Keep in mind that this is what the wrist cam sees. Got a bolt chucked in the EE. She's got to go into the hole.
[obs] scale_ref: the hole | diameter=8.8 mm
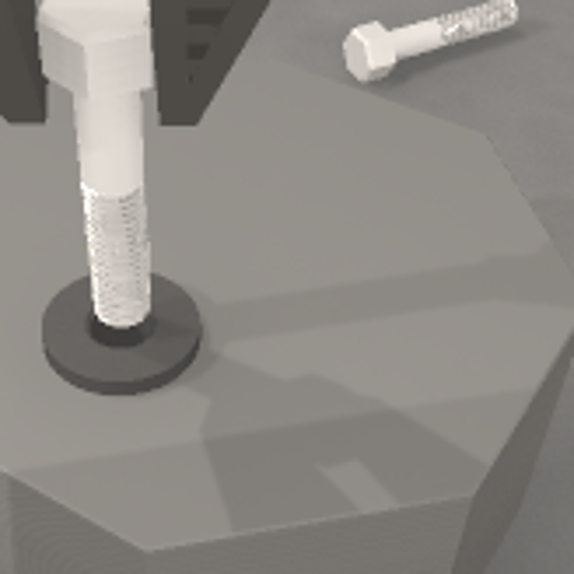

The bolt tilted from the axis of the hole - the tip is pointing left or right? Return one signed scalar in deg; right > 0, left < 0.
0
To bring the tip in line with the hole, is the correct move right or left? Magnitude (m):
left, 0.0004 m
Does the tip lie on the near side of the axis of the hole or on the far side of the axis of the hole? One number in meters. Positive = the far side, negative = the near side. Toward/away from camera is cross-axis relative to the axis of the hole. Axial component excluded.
-0.0009
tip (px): (122, 307)
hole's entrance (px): (121, 322)
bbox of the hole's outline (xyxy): [90, 301, 151, 345]
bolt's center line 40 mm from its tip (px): (105, 73)
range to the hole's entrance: 16.6 cm
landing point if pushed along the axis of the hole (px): (123, 327)
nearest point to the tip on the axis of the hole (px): (119, 303)
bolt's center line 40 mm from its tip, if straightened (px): (107, 56)
